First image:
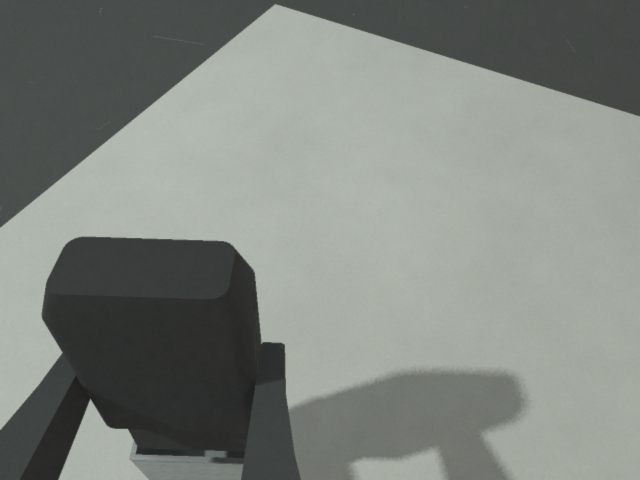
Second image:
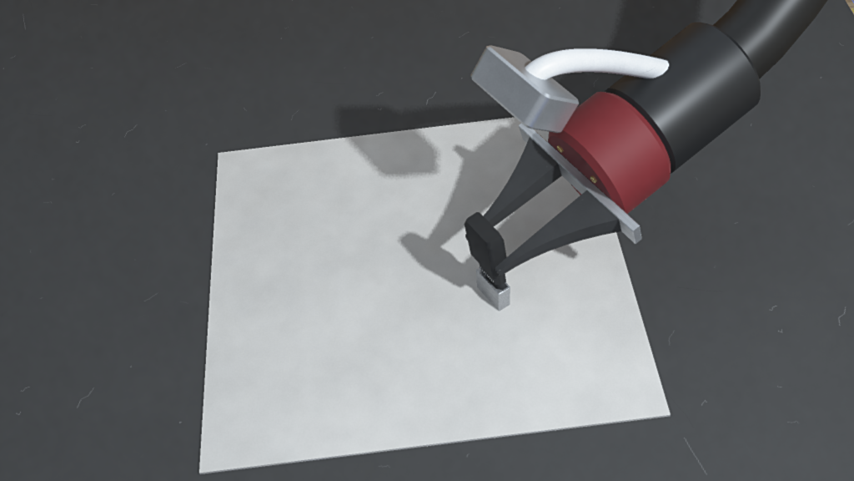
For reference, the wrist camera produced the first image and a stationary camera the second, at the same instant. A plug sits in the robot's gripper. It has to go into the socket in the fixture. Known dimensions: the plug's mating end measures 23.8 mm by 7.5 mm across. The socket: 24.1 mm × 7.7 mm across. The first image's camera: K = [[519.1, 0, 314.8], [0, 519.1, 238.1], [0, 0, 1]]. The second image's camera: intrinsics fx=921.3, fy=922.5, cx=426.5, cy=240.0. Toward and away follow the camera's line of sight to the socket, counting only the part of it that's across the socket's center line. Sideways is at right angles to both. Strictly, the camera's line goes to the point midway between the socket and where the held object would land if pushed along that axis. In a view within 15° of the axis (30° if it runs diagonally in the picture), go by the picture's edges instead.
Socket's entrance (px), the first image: x=194, y=438
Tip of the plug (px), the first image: x=198, y=433
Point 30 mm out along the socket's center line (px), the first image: x=164, y=383
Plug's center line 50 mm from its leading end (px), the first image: x=150, y=285
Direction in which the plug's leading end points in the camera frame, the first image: [-0.02, 0.70, 0.71]
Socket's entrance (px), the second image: x=493, y=278
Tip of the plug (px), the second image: x=491, y=273
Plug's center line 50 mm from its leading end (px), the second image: x=483, y=231
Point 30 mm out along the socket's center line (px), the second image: x=492, y=251
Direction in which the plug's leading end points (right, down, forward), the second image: [0.16, 0.57, 0.81]
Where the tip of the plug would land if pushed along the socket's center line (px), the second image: x=491, y=276
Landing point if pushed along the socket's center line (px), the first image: x=200, y=438
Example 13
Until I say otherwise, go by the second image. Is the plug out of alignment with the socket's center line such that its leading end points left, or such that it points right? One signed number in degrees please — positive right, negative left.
5
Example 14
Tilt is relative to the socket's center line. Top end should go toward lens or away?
away
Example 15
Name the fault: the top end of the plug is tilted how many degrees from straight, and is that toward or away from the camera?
3 degrees toward the camera
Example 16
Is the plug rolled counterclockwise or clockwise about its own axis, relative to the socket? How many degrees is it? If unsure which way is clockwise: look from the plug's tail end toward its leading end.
0 degrees
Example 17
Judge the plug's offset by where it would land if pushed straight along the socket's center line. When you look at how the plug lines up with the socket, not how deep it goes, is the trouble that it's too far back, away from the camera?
Yes
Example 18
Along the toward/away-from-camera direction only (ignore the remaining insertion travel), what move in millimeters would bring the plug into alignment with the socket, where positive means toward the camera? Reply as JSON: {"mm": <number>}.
{"mm": 1.2}
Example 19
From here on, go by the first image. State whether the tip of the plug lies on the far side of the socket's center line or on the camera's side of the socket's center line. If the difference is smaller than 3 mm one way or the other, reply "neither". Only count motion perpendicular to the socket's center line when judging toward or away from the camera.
neither
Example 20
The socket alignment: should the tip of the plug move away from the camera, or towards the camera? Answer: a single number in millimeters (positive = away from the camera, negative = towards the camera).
0.9
